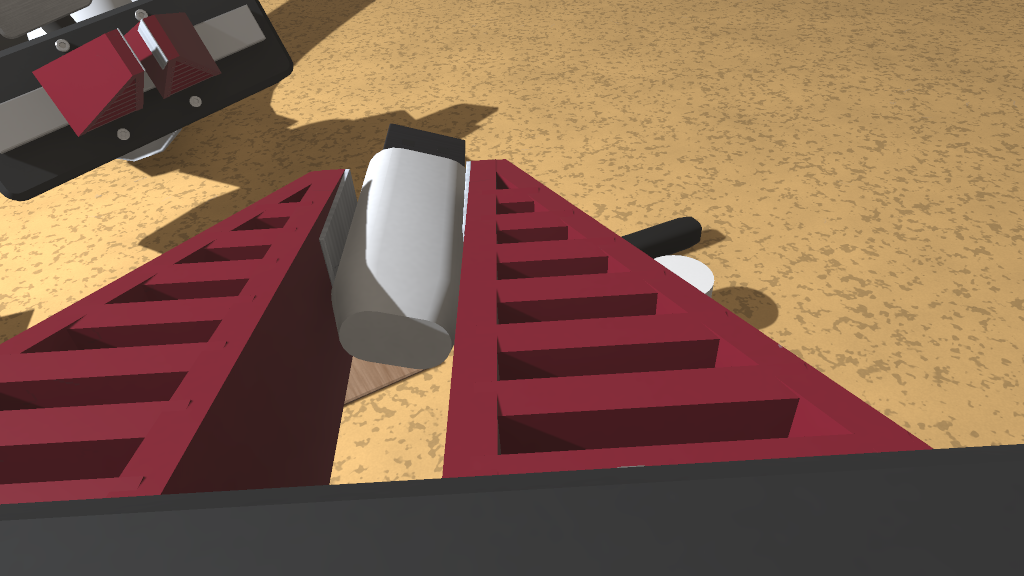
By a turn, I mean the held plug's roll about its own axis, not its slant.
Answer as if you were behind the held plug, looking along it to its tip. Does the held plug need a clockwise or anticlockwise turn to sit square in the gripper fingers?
anticlockwise

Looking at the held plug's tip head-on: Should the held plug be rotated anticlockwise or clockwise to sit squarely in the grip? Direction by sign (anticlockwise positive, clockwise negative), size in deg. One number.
-18

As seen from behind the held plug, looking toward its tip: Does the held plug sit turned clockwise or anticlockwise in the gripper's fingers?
clockwise

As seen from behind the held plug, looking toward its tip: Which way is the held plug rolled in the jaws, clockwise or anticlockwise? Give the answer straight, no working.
clockwise
